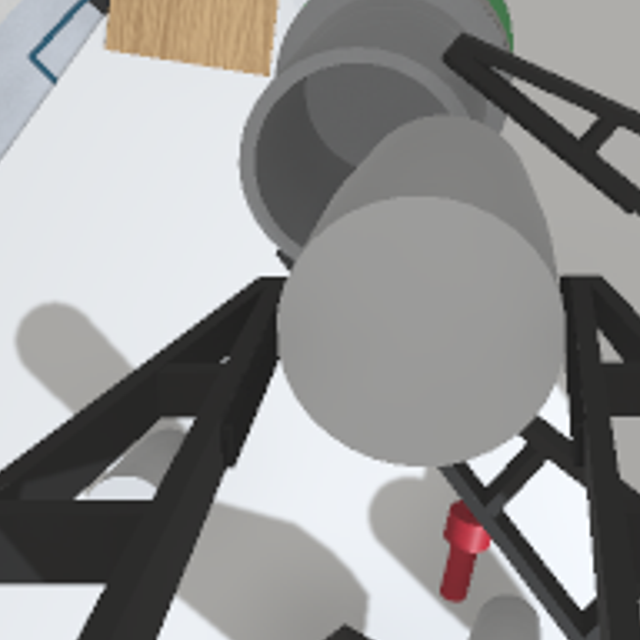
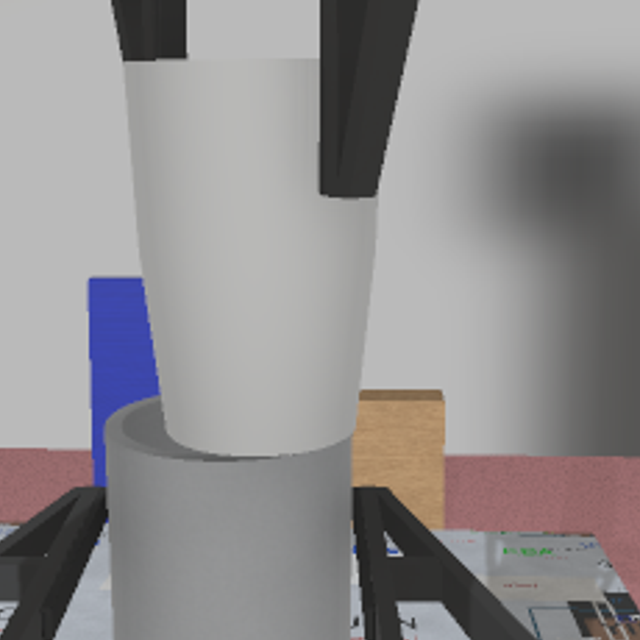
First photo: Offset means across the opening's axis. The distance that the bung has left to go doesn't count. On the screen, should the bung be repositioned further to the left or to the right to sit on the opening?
It should be repositioned further to the left.

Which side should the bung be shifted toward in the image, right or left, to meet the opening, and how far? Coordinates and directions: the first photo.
Left, 12.8 mm
